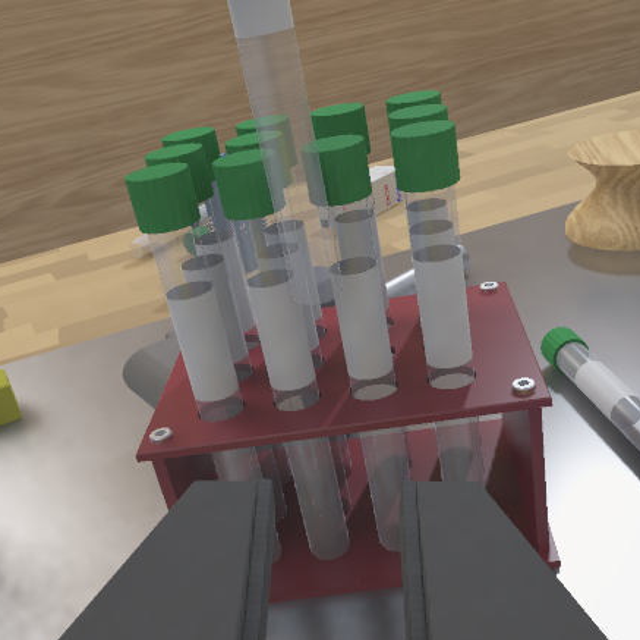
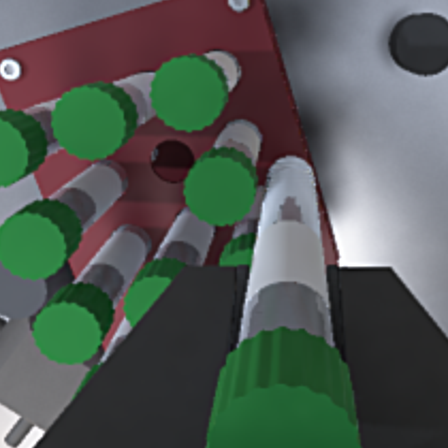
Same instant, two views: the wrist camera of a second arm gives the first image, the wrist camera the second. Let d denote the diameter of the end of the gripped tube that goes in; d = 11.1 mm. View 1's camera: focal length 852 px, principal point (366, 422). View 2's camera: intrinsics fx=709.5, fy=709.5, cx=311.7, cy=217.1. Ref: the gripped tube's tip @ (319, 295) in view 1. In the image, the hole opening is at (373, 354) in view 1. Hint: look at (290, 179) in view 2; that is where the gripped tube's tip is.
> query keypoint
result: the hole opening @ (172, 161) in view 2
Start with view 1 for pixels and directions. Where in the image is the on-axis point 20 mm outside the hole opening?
(361, 283)
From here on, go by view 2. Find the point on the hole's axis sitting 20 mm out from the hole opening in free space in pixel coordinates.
(159, 176)
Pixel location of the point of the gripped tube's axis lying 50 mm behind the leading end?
(288, 247)
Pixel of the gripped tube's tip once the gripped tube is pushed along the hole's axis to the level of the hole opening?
(290, 155)
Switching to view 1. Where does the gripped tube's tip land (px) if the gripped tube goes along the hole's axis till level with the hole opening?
(342, 416)
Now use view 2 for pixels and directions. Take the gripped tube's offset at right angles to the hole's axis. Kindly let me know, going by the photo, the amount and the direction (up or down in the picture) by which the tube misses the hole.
Up, 1.5 mm
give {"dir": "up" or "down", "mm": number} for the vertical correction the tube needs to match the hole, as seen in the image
{"dir": "down", "mm": 1.5}
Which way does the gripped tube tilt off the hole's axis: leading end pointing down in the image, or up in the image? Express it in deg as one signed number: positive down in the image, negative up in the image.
-1
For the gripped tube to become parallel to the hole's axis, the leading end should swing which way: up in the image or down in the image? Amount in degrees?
down, 1°
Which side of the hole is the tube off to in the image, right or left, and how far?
Right, 32.2 mm
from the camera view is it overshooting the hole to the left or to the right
to the right
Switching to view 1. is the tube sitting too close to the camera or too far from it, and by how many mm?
too close to the camera, 30.6 mm
